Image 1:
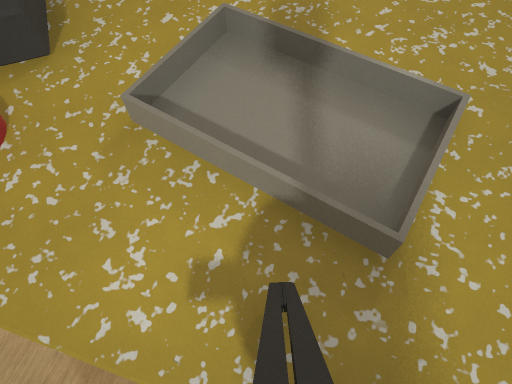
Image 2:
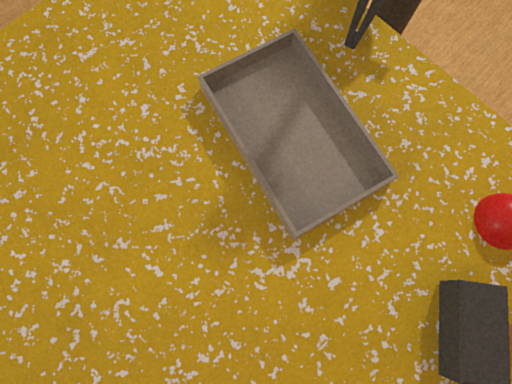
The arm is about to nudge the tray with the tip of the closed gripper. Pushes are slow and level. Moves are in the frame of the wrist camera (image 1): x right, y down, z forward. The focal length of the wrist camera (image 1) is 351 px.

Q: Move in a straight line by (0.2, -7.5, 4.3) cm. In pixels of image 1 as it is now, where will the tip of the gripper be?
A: (279, 151)

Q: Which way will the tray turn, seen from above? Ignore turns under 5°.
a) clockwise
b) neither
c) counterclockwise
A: b
